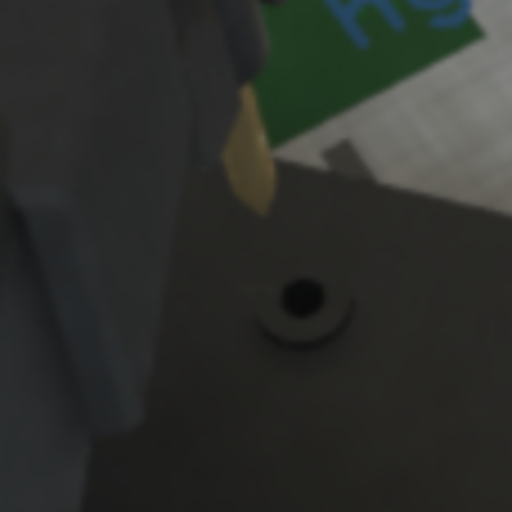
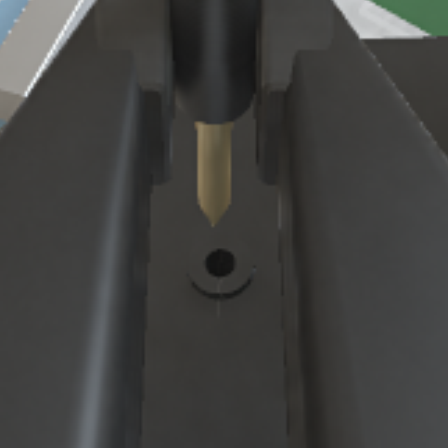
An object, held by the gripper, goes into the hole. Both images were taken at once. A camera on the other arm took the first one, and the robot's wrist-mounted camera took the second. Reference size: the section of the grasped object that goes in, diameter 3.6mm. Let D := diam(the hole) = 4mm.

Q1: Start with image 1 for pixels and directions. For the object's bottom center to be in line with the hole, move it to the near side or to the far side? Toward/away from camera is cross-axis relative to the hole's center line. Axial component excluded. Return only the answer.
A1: near side
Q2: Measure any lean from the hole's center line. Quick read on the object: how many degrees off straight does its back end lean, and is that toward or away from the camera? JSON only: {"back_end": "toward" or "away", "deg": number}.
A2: {"back_end": "toward", "deg": 2}
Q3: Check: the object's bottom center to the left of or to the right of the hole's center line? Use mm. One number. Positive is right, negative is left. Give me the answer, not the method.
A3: -2
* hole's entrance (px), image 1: (302, 298)
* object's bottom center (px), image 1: (263, 213)
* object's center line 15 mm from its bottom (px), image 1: (237, 124)
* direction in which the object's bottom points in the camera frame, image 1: [0.00, 0.55, 0.83]
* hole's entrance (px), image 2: (220, 263)
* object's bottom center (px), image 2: (214, 223)
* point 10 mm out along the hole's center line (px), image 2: (216, 223)
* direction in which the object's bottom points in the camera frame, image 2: [0.00, 0.67, 0.74]
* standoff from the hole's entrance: 13 mm
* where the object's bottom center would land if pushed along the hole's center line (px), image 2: (219, 277)
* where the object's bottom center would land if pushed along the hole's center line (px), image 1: (281, 291)
